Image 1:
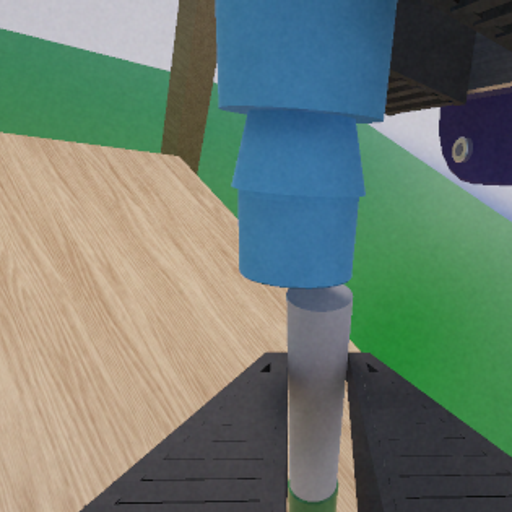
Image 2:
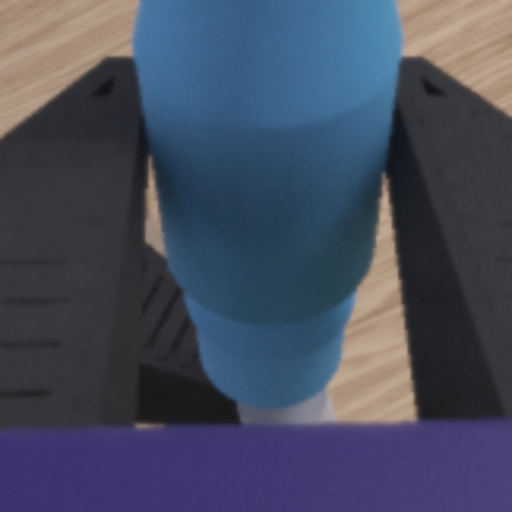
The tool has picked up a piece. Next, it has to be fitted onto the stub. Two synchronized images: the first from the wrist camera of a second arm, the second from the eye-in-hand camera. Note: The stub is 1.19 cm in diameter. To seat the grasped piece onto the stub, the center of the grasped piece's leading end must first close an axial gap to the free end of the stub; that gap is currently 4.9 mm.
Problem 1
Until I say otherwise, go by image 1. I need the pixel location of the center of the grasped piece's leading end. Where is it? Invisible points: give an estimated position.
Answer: (295, 274)

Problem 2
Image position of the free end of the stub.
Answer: (319, 294)

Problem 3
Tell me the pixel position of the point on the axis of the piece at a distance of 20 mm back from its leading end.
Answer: (301, 137)

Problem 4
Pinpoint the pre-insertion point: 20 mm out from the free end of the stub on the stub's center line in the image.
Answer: (323, 174)

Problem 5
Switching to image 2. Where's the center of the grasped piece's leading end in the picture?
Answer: (271, 343)

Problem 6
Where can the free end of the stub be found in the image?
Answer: (282, 396)

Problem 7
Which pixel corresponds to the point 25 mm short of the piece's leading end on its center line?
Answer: (269, 222)

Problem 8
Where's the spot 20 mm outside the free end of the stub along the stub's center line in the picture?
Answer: (248, 295)

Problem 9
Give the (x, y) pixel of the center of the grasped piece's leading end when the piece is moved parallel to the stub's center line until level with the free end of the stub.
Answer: (278, 366)

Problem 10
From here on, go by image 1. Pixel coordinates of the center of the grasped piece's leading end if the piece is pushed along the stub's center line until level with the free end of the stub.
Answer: (295, 300)

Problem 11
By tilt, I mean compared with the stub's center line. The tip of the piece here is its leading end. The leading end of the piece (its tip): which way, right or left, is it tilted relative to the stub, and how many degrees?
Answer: Left, 2°

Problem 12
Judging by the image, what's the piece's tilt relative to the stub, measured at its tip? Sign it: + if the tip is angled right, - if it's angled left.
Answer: -2°

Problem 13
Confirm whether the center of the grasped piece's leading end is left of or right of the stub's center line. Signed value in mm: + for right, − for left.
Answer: -4

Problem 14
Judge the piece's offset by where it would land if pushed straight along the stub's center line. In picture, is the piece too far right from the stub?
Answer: No

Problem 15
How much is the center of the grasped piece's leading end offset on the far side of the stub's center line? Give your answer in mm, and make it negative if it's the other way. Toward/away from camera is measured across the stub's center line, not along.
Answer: -2

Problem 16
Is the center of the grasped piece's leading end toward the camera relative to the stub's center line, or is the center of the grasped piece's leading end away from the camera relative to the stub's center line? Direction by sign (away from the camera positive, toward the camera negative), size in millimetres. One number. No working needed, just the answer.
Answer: -2

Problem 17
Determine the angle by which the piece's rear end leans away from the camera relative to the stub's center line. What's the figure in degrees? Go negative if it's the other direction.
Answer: +13

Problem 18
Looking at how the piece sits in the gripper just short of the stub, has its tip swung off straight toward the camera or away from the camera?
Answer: Its tip has swung 13° toward the camera.

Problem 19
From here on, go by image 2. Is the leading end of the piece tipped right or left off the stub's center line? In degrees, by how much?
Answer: 9 deg left

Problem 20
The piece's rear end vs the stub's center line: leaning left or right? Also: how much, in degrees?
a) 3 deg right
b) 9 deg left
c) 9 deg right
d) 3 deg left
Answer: c
